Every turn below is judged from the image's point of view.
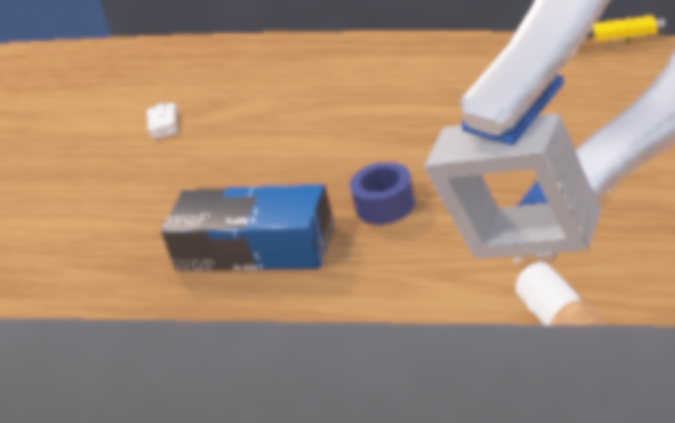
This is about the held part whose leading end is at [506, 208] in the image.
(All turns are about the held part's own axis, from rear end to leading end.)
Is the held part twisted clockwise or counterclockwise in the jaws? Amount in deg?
Counterclockwise, 11°
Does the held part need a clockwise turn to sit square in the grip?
Yes
